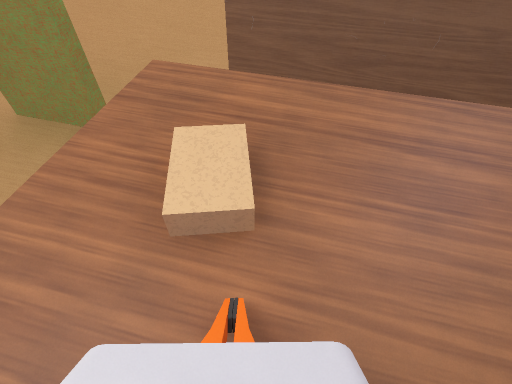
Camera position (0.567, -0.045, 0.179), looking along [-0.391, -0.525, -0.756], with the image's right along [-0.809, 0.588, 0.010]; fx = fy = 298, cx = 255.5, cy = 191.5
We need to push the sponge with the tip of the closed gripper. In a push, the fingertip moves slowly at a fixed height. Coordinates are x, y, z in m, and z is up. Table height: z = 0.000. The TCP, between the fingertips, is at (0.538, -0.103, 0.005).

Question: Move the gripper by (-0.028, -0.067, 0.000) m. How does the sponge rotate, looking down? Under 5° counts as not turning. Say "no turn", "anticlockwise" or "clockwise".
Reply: no turn

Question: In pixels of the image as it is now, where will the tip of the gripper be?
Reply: (217, 208)

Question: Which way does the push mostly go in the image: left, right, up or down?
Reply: up
